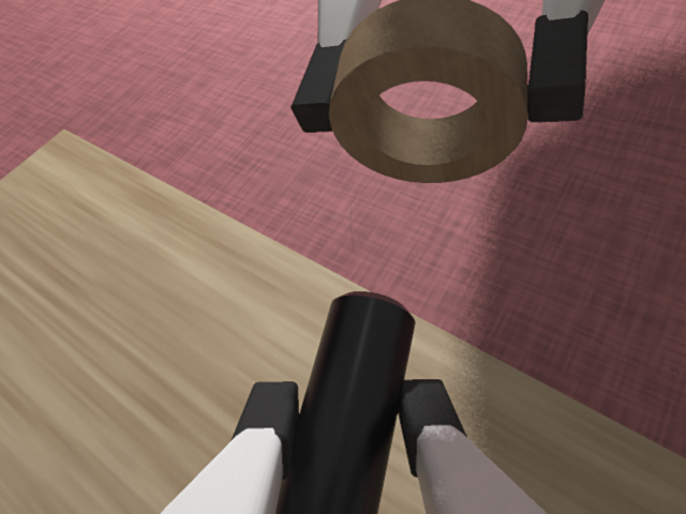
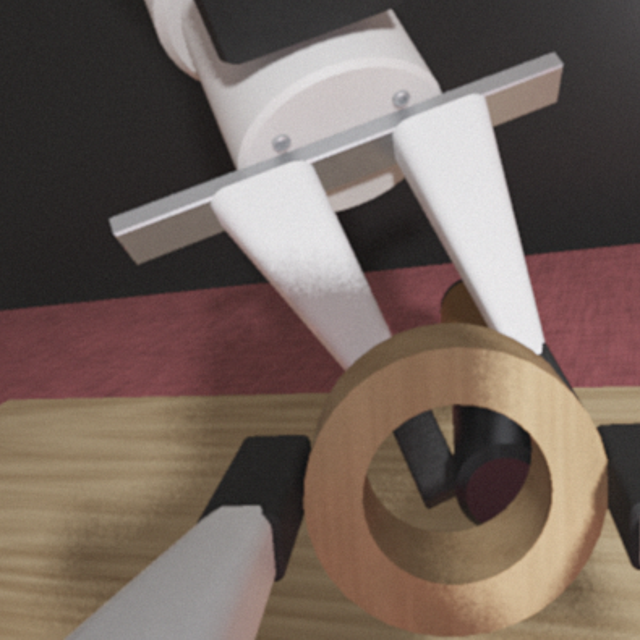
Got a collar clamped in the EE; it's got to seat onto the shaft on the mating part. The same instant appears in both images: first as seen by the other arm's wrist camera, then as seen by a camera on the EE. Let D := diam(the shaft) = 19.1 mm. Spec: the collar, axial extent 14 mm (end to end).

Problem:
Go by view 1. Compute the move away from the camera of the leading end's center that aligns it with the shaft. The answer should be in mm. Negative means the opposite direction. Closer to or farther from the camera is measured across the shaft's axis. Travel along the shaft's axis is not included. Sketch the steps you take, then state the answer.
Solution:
View 1: leading end at (424, 127), shaft at (374, 306)
View 2: leading end at (448, 453), shaft at (505, 494)
Let g be the gap along the axis, d the offset away from view 1's camera, and s the offset to the right in view 1
s ≈ 1.4 mm
In view 1 it looks 37.6 mm out along the axis: 0.93 g - 0.38 d = 37.6
In view 2 it looks -6.7 mm out along the axis: 0.5 g + 0.85 d + 0.19 s = -6.7
Solving: g = 29.9 mm, d = -25.8 mm
So: 25.8
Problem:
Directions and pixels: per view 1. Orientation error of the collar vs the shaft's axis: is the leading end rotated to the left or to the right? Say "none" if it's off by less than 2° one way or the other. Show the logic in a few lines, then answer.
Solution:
Leading end at (424, 127)
10 mm back along its center line: (428, 90)
If it were straight, that would be at (432, 92)
The difference has a component of 4.6 px to the left
At about 4.75 px/mm, that's 4.6 / 4.75 = 1.0 mm
Its tail end leans asin(1.0 / 10) = 6° that way, so its leading end points to the right
So: right
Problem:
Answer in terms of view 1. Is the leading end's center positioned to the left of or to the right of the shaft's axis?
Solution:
right
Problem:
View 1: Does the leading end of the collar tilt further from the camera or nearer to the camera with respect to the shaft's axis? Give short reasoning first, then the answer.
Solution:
Leading end at (424, 127)
10 mm back along its center line: (428, 90)
If it were straight, that would be at (432, 92)
The difference has a component of 1.1 px nearer to the camera
At about 3.67 px/mm, that's 1.1 / 3.67 = 0.3 mm
Its tail end leans asin(0.3 / 10) = 2° that way, so its leading end points further from the camera
So: further
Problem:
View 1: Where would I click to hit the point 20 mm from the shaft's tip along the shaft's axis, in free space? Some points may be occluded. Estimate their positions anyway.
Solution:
(392, 231)
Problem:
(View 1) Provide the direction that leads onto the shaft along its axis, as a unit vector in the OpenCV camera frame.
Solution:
[-0.25, 0.86, -0.45]
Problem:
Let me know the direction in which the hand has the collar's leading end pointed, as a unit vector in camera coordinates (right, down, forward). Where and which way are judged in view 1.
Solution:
[-0.15, 0.89, -0.43]
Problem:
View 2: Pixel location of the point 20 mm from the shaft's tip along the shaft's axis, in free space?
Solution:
(515, 556)
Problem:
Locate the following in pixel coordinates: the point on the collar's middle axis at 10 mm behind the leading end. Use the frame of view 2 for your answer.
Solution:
(455, 484)
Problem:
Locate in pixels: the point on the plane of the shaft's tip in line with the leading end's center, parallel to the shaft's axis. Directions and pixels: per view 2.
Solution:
(446, 378)
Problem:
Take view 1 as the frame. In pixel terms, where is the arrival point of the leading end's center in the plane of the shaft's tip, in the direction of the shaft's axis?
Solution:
(394, 253)
